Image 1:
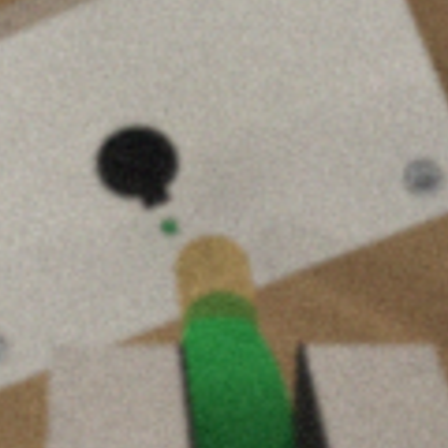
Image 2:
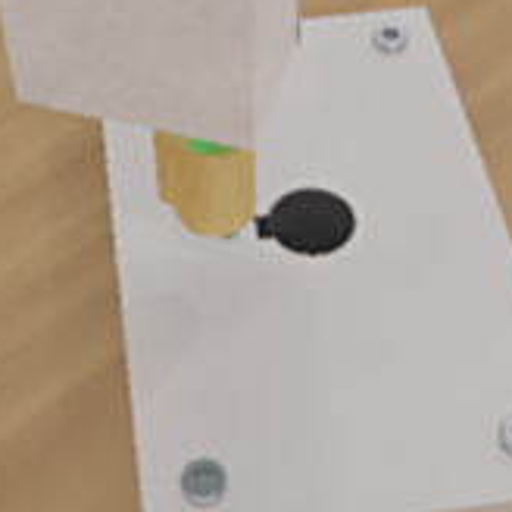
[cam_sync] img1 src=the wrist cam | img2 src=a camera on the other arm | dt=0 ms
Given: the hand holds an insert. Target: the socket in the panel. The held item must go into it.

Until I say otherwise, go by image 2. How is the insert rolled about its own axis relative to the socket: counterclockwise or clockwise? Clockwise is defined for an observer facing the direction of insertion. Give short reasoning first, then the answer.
Across its tip, its midline runs from (168, 196) to (261, 217)
Matched to the socket, that would run from (166, 212) to (262, 201)
So it's rolled about 25° clockwise
Answer: clockwise
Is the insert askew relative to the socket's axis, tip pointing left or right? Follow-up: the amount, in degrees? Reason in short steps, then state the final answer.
Tip at (214, 206)
10 mm back along its center line: (211, 133)
If it were straight, that would be at (211, 133)
The difference has a component of 0.0 px left
At about 11.23 px/mm, that's 0.0 / 11.23 = 0.0 mm
Its tail end leans asin(0.0 / 10) = 0° that way
Answer: 0°
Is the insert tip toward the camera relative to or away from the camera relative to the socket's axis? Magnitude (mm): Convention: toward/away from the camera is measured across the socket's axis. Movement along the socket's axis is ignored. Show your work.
Image 2: tip at (214, 206), socket at (311, 221)
Image 1: tip at (211, 265), socket at (137, 163)
Let g be the gap along the axis, d the offset away from image 2's camera, and s the offset to the right in image 2
s ≈ -9.6 mm
In image 2 it looks 0.9 mm out along the axis: 0.64 g + 0.76 d + 0.04 s = 0.9
In image 1 it looks 7.0 mm across the axis (right is positive): -0.98 d - 0.19 s = 7.0
Solving: g = 8.3 mm, d = -5.3 mm
Answer: 5.3 mm toward
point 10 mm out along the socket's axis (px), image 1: (140, 209)
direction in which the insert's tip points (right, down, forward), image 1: [0.00, -0.35, 0.94]
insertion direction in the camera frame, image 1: [0.00, -0.35, 0.94]
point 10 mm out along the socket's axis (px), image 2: (314, 154)
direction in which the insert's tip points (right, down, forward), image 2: [0.00, 0.66, 0.75]
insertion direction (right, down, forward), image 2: [0.00, 0.66, 0.75]
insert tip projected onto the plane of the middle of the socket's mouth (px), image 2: (217, 261)
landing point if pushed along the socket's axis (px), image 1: (204, 225)
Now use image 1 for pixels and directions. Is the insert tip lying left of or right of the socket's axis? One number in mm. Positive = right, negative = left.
+6.6
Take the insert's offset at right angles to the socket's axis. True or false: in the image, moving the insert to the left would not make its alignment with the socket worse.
True
